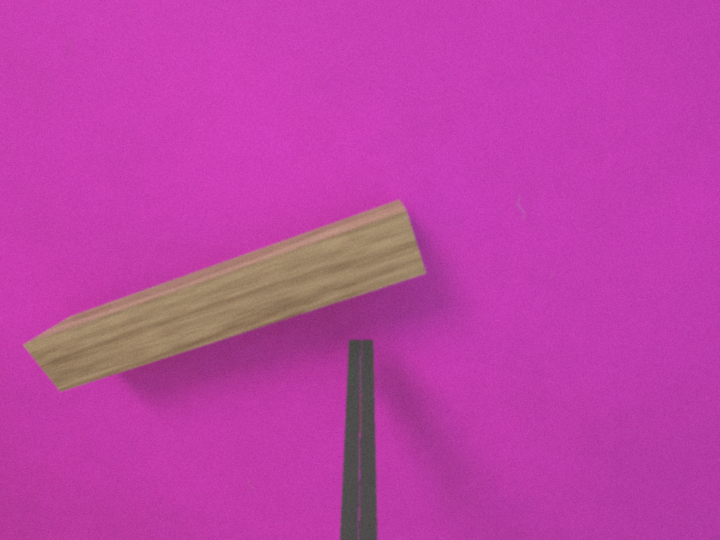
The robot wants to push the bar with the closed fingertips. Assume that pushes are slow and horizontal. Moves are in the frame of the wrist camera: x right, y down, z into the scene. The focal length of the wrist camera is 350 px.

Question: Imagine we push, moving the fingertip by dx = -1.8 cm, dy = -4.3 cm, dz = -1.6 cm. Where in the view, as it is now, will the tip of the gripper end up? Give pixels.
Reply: (308, 239)

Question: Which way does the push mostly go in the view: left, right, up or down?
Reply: up

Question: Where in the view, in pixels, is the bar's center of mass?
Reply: (226, 297)

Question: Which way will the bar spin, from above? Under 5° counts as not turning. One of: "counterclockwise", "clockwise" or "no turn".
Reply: counterclockwise

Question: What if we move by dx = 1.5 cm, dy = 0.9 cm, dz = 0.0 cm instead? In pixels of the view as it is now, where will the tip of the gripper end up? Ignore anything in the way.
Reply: (398, 378)

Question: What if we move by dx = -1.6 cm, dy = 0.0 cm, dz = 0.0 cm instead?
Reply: (320, 353)
